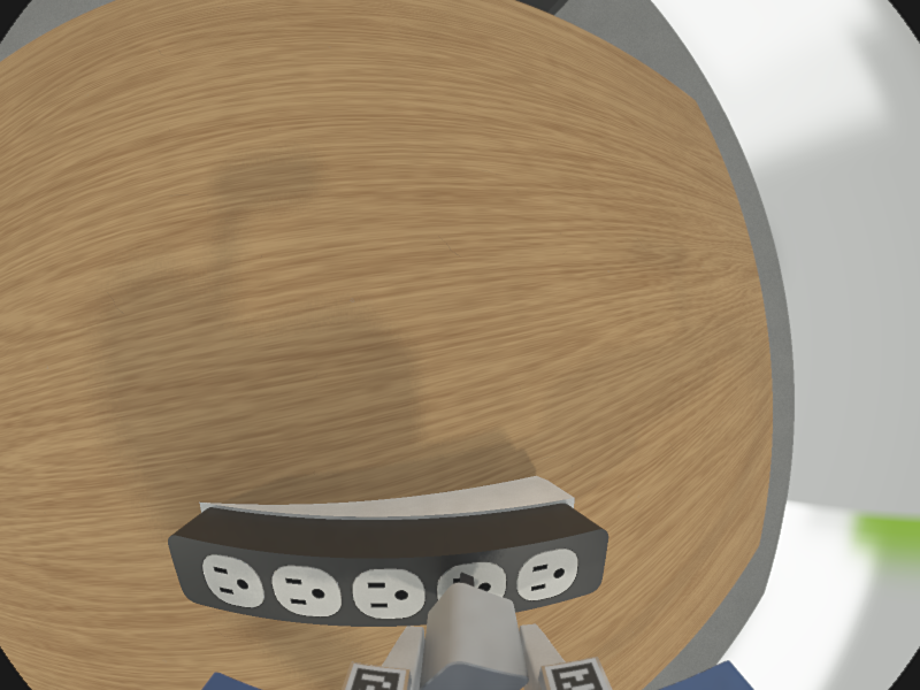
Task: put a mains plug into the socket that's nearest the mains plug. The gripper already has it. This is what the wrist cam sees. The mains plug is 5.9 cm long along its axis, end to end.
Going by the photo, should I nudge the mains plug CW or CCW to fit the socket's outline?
Nudge it 29.4° CCW.

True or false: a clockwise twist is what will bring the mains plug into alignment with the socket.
False

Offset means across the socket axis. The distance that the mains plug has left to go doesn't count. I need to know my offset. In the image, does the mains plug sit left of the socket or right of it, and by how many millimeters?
Left of it, 0.9 mm

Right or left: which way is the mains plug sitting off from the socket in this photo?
left

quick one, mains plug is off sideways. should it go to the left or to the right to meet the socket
to the right

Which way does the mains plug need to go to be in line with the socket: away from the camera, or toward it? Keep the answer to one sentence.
It needs to go away from the camera.

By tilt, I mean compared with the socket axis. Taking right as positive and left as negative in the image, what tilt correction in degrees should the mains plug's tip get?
-11.8°

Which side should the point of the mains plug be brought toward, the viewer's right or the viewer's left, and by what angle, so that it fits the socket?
The viewer's left, 11.8°
